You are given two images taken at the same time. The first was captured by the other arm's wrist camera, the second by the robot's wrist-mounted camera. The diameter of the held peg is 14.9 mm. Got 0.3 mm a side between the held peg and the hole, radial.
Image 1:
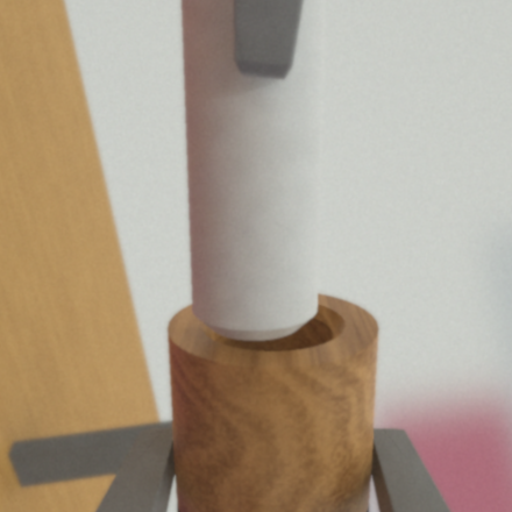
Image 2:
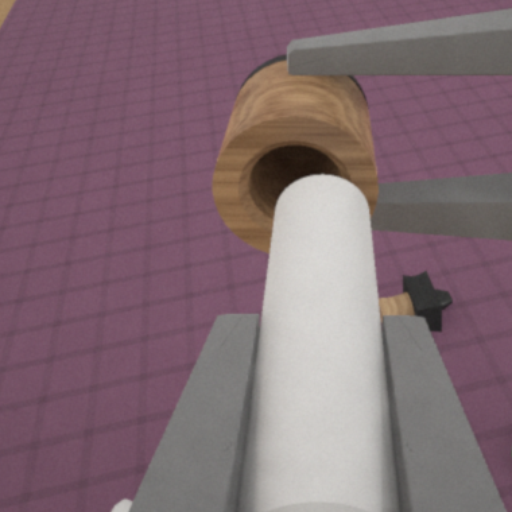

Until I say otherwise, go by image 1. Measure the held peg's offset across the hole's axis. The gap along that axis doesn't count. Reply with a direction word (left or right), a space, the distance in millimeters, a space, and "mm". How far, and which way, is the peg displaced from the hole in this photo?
left 2.2 mm
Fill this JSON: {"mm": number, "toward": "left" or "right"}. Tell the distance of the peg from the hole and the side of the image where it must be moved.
{"mm": 2.2, "toward": "right"}
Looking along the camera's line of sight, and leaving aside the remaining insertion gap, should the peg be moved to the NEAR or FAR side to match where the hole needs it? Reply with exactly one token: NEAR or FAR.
FAR
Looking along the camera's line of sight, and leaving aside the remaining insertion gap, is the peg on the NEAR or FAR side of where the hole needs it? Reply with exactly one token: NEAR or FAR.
NEAR
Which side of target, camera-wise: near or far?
Near.
